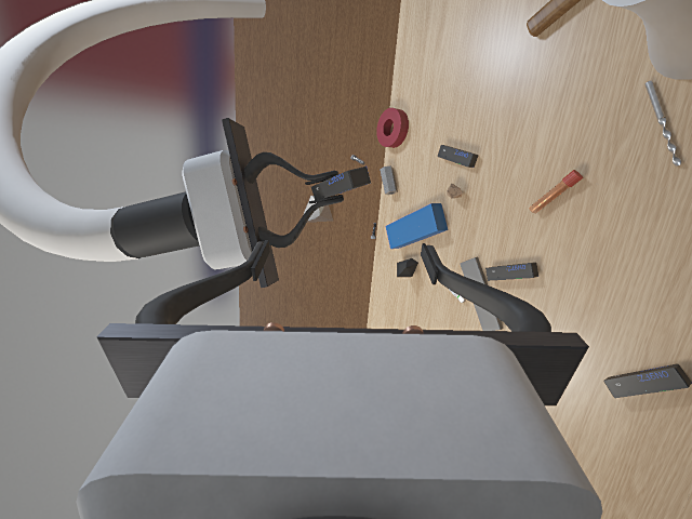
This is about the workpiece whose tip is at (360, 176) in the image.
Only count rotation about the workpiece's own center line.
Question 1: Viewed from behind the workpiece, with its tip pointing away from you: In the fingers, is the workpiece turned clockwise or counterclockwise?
clockwise
